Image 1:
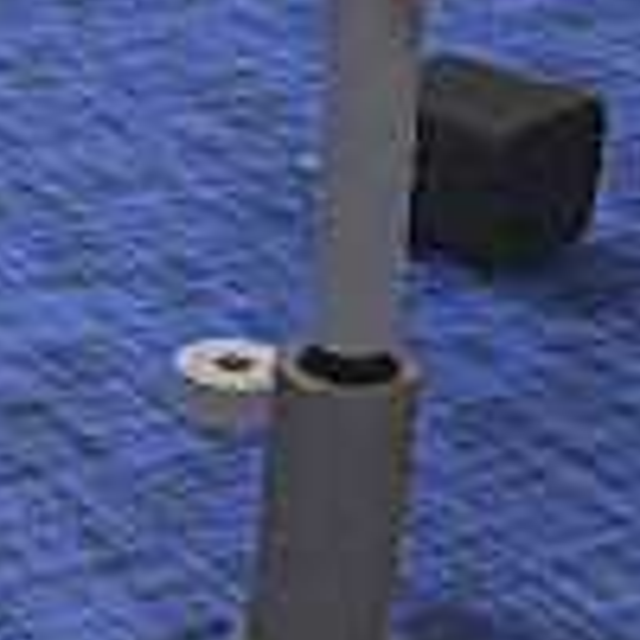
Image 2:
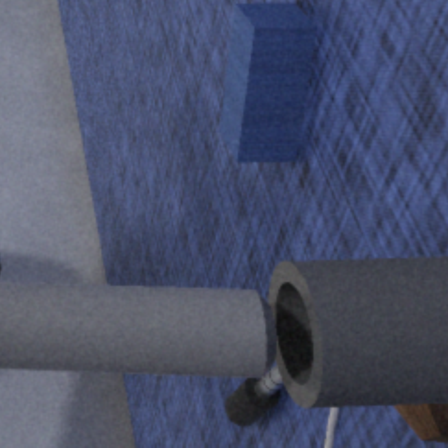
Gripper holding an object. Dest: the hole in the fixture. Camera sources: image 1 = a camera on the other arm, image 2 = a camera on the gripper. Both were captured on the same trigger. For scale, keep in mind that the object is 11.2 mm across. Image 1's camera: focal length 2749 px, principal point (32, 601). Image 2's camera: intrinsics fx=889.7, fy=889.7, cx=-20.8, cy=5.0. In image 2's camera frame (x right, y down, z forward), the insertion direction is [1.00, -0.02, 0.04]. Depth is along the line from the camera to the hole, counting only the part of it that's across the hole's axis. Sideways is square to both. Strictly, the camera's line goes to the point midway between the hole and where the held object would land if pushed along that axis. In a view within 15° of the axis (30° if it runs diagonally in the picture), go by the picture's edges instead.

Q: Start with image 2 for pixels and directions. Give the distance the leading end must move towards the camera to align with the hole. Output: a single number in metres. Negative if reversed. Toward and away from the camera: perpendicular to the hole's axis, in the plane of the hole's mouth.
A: +0.0007
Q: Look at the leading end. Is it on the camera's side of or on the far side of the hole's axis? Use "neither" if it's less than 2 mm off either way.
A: neither
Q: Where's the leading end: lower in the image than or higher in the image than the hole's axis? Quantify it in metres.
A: 0.0000 m
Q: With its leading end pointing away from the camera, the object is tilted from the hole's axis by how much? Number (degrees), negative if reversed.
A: -6
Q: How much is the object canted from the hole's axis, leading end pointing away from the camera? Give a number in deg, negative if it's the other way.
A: -6
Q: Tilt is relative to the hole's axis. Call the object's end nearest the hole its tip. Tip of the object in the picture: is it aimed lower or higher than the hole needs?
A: lower
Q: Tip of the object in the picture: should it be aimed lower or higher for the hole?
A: higher
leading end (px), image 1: (352, 344)
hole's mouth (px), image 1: (348, 364)
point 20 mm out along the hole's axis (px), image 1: (366, 212)
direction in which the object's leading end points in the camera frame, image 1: [0.01, 0.81, 0.58]
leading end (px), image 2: (269, 333)
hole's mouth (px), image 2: (293, 332)
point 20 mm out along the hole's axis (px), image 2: (144, 337)
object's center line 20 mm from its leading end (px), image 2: (118, 328)
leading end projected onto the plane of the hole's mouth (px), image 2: (291, 332)
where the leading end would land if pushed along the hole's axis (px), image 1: (349, 366)
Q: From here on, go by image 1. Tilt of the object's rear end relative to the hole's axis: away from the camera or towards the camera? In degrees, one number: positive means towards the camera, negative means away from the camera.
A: +6
